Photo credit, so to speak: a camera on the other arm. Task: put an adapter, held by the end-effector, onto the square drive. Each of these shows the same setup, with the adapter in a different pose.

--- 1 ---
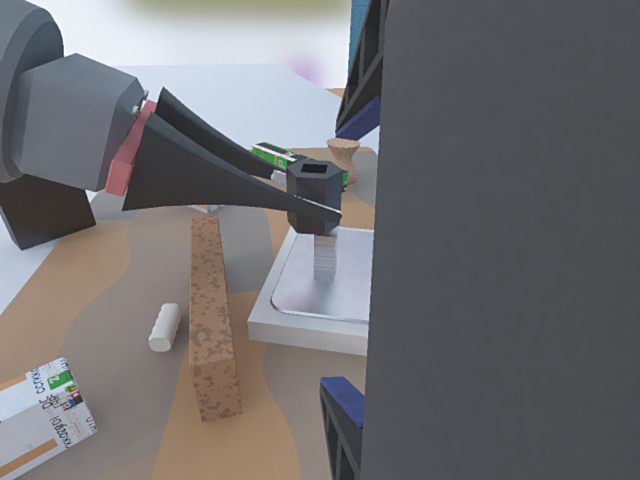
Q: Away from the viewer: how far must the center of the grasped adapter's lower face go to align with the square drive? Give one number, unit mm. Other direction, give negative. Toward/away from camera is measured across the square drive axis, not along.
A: -1
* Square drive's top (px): (326, 230)
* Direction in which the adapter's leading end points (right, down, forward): [-0.02, 0.85, 0.52]

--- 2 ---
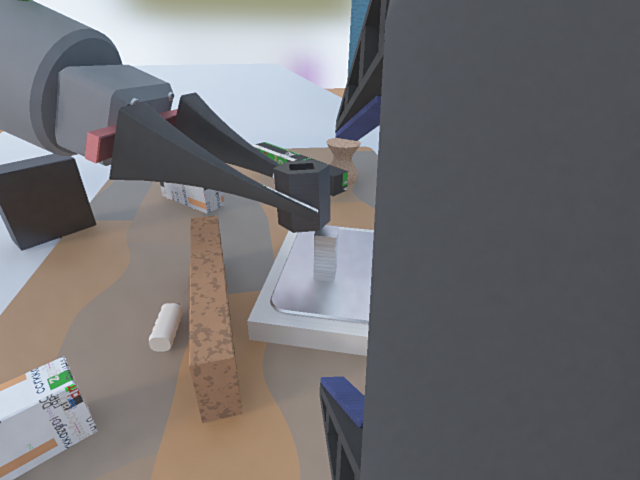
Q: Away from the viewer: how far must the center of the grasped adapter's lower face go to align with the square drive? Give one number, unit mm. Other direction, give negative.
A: -3
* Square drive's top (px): (326, 230)
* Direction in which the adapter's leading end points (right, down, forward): [0.03, 0.90, 0.44]

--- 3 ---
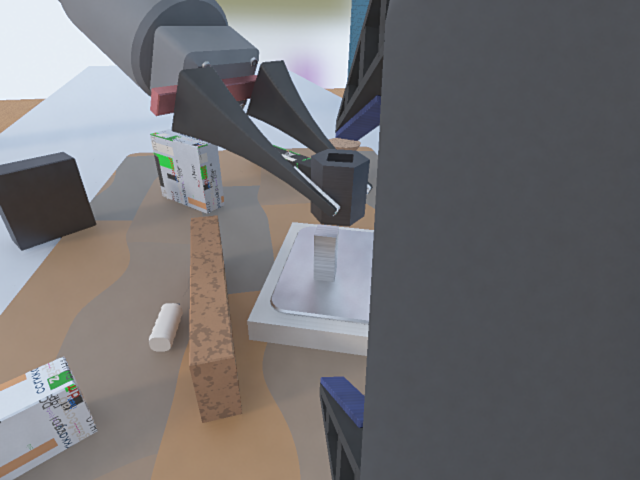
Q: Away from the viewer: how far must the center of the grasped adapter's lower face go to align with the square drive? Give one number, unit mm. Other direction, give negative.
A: +1
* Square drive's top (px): (326, 230)
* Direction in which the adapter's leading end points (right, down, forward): [-0.02, 0.85, 0.52]

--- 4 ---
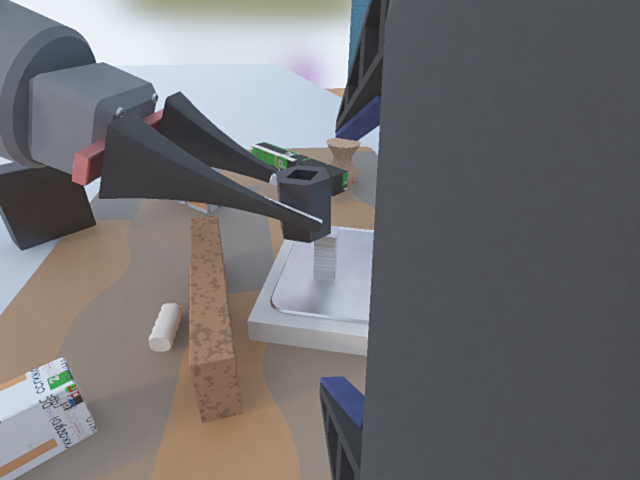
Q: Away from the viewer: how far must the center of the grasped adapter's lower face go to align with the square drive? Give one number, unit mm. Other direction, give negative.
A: +4
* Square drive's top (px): (326, 230)
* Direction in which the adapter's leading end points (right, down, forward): [0.02, 0.86, 0.51]

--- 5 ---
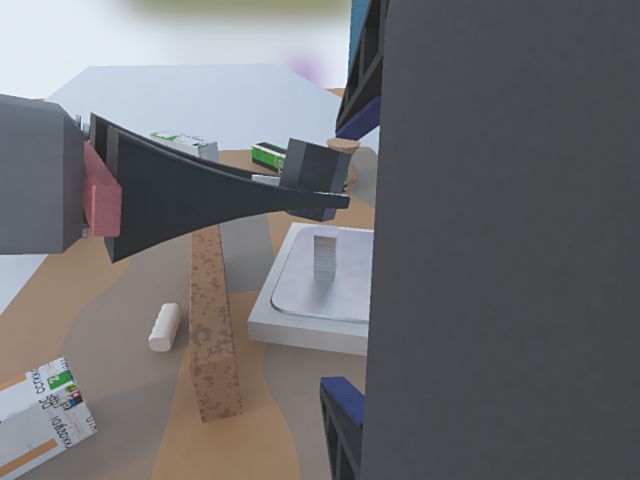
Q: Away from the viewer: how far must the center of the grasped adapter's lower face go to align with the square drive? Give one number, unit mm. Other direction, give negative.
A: +23
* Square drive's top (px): (326, 230)
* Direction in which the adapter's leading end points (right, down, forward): [-0.25, 0.94, 0.25]

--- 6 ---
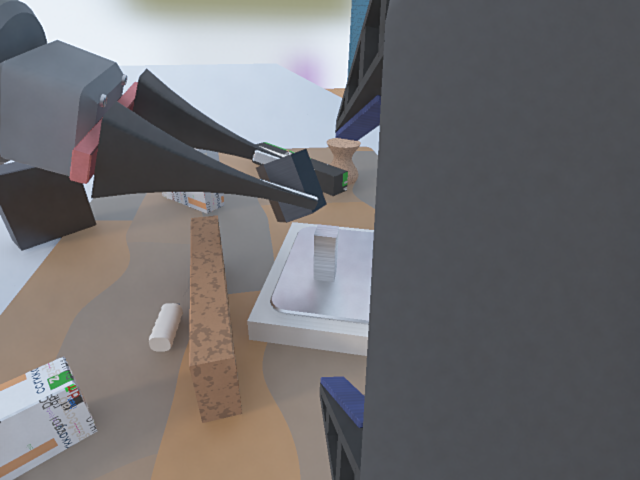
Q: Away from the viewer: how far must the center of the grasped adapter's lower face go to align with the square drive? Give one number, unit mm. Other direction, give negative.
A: -3
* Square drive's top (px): (326, 230)
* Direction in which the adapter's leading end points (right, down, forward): [0.35, 0.91, 0.23]
